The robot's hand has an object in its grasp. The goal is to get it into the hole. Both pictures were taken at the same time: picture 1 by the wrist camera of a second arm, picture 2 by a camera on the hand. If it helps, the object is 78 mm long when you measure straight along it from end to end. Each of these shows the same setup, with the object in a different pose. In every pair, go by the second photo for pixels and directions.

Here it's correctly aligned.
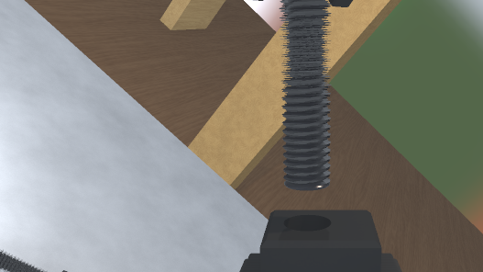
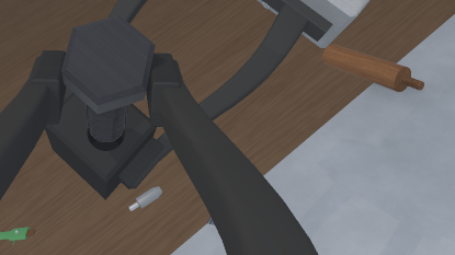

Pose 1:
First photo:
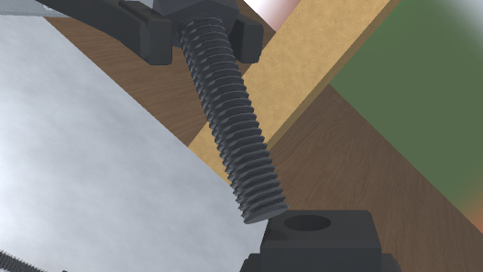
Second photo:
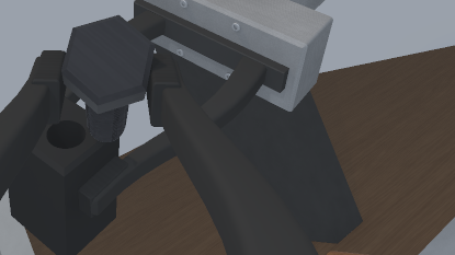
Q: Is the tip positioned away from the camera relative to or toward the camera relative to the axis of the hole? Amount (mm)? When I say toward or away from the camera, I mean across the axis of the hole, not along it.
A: toward, 0.7 mm
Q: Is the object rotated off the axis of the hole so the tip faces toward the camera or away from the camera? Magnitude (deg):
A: away, 32°
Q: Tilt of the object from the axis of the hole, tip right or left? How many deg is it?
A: right, 1°
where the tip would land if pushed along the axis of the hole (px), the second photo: (106, 135)

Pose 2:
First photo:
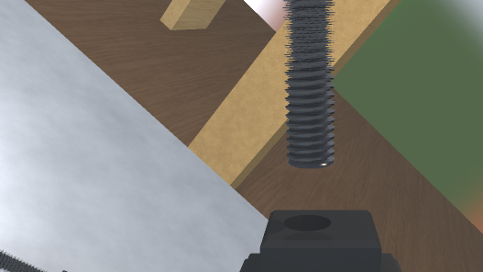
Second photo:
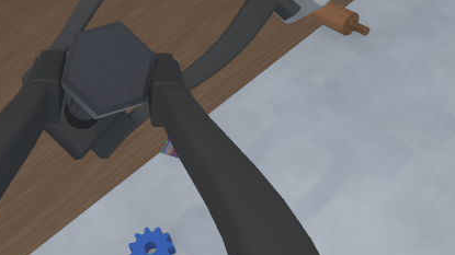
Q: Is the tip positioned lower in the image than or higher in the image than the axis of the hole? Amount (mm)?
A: higher, 1.9 mm
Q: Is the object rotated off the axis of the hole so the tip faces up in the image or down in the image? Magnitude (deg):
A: down, 1°
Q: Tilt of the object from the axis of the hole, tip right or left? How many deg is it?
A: left, 1°
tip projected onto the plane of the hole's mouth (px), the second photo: (82, 106)

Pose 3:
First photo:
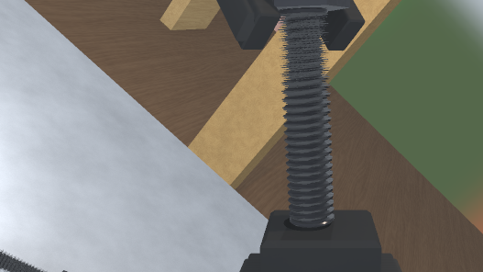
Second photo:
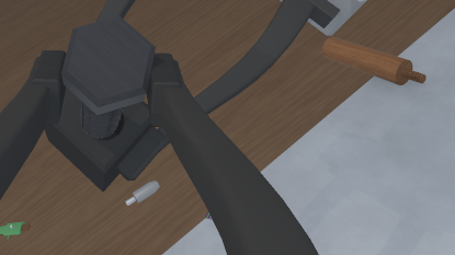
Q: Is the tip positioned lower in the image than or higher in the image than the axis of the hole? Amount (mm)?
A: higher, 0.1 mm
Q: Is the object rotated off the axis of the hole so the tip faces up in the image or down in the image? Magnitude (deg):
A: up, 1°
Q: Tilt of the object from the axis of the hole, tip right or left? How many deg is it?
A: left, 2°
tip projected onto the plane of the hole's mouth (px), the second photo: (99, 120)

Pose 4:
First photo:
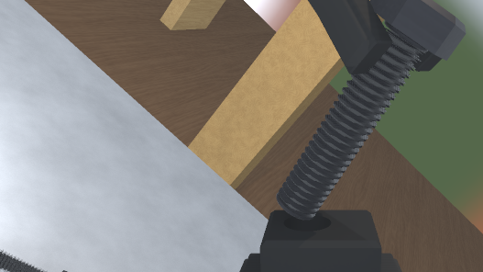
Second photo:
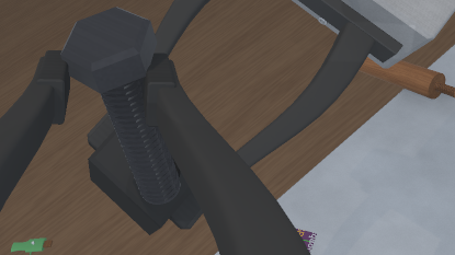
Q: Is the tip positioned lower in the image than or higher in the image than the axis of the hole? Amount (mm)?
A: lower, 7.2 mm
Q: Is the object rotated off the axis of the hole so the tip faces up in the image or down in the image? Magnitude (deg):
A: down, 27°
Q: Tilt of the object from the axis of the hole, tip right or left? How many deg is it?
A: right, 16°
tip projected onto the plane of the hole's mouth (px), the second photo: (159, 188)

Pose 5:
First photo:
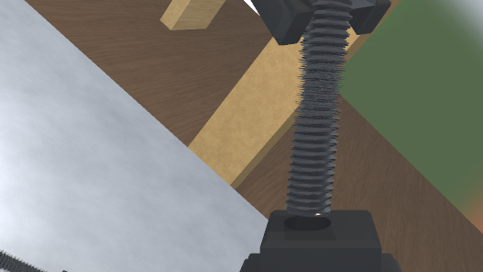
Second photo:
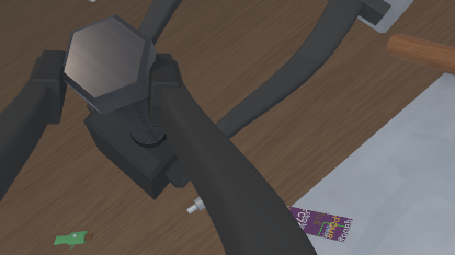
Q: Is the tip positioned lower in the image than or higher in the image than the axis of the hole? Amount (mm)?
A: 0.0 mm
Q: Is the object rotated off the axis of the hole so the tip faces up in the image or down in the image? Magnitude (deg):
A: down, 1°
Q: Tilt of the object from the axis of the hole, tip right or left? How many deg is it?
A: right, 7°
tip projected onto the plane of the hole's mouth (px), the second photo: (148, 128)
